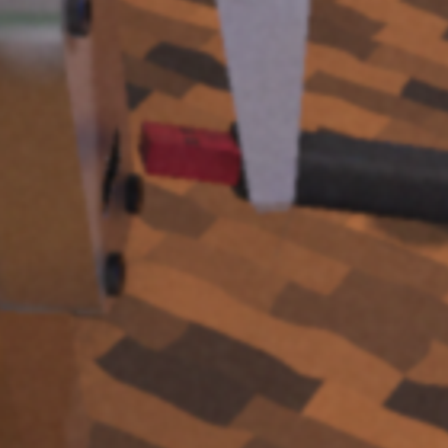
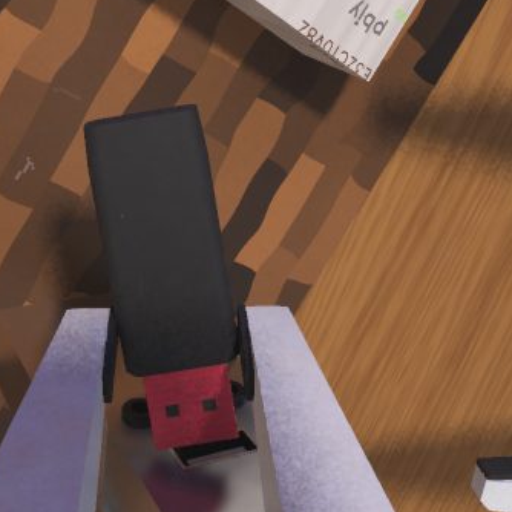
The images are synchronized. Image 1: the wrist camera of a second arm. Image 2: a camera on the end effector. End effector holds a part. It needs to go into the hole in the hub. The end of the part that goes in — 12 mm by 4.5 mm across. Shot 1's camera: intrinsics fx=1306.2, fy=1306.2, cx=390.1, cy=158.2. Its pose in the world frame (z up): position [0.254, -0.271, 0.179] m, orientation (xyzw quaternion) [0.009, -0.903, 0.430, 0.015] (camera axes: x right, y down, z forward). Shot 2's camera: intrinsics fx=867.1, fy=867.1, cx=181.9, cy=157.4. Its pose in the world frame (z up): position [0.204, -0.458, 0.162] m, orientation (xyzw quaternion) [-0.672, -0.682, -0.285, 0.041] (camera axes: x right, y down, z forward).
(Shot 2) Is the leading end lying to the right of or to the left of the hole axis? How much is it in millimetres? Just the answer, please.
Left, 3 mm

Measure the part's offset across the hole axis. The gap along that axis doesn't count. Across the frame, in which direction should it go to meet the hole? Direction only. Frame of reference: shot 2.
right

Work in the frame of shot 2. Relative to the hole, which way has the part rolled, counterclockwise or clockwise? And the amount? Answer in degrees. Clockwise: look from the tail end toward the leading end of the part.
Clockwise, 25°

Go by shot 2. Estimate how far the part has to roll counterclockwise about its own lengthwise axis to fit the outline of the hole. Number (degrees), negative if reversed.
25

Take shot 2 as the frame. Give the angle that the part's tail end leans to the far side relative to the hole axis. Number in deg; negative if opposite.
8

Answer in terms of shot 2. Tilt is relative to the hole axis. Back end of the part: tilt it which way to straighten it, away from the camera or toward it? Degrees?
Toward the camera, 8°

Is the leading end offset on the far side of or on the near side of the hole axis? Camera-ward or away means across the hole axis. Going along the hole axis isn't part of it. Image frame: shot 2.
Near side
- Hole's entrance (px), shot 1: (111, 171)
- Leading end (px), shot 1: (143, 146)
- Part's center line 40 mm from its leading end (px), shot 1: (431, 184)
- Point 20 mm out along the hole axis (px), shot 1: (267, 175)
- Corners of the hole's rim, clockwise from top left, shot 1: (117, 127), (120, 155), (104, 216), (100, 188)
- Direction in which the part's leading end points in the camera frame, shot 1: [-0.94, -0.13, -0.30]
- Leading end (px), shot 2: (197, 437)
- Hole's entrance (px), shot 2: (214, 447)
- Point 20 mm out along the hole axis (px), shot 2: (229, 330)
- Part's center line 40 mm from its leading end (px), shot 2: (149, 168)
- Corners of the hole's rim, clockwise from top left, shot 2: (171, 446), (242, 429), (258, 448), (185, 467)
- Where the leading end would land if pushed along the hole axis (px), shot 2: (194, 457)
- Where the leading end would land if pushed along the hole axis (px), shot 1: (115, 145)
